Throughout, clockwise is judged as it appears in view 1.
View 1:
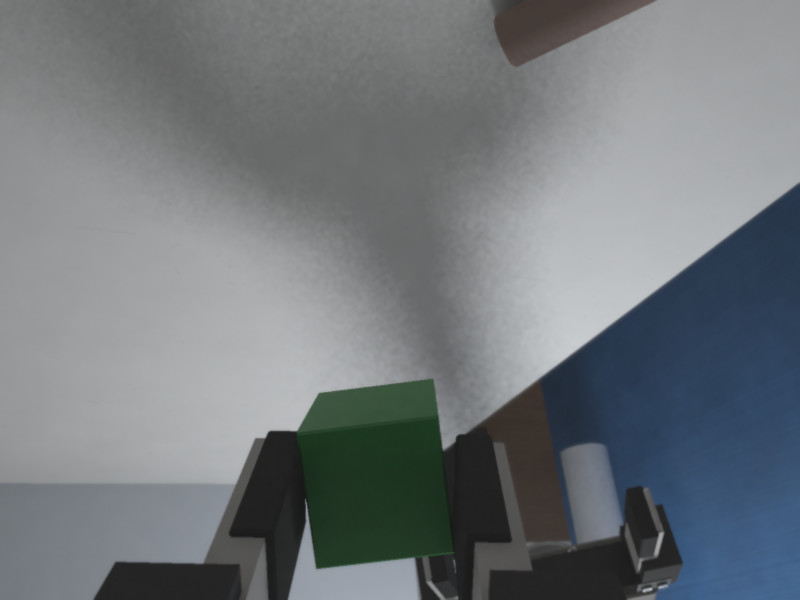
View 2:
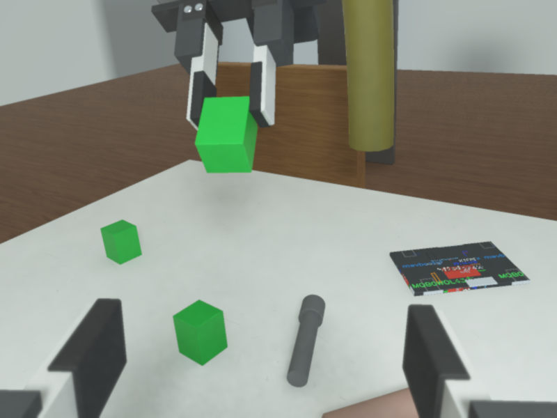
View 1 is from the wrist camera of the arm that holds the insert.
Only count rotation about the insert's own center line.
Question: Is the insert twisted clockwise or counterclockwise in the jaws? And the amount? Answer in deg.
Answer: counterclockwise, 8°
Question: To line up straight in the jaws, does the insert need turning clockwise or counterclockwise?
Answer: clockwise
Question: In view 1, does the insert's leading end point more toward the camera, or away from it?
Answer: away
